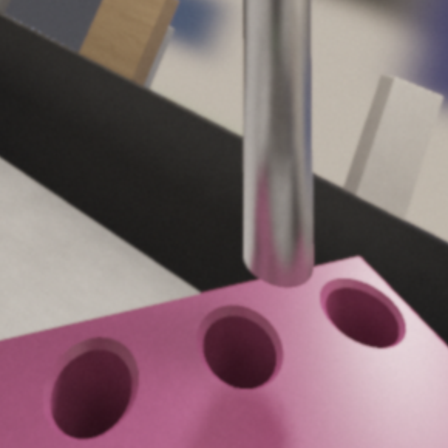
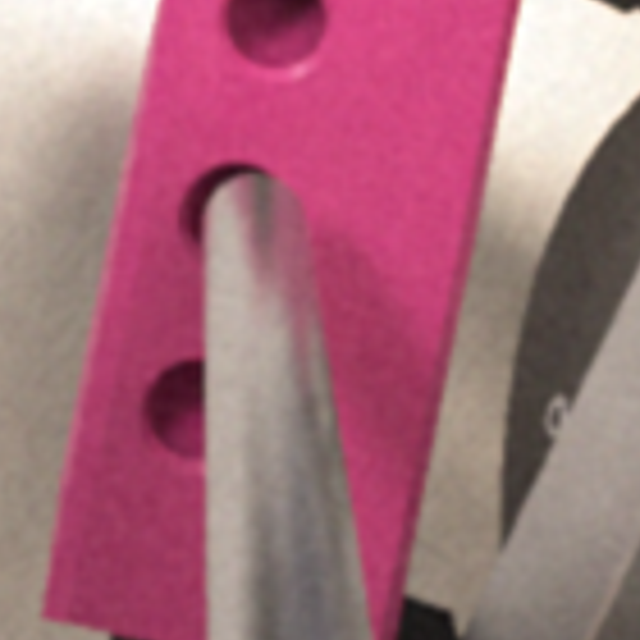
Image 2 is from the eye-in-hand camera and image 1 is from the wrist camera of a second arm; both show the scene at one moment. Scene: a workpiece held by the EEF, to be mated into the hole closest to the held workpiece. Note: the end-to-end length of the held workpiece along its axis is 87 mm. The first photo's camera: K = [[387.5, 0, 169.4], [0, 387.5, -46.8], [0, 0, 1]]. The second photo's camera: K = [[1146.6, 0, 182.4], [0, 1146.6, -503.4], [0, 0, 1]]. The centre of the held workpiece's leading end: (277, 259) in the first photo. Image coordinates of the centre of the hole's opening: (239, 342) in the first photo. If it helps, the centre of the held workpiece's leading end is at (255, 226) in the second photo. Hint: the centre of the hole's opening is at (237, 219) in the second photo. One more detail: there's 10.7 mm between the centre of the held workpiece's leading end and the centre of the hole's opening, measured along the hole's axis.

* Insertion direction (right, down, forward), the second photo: [0.01, 0.00, 1.00]
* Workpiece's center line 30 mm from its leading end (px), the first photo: (276, 54)
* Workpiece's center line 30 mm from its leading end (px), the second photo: (278, 508)
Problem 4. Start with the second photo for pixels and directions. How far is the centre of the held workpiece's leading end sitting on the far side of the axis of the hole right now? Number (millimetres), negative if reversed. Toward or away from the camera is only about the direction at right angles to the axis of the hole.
-6
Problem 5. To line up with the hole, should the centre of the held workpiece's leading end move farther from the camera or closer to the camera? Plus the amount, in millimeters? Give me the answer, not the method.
Farther, 6 mm
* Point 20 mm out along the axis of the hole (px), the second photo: (245, 366)
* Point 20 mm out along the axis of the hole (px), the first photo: (238, 201)
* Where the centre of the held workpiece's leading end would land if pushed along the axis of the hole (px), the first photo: (278, 333)
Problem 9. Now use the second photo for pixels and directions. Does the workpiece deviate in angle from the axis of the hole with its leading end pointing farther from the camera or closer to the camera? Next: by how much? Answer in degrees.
0.0°
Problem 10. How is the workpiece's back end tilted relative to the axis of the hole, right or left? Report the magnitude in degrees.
0.0°
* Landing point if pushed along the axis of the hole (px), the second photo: (250, 161)
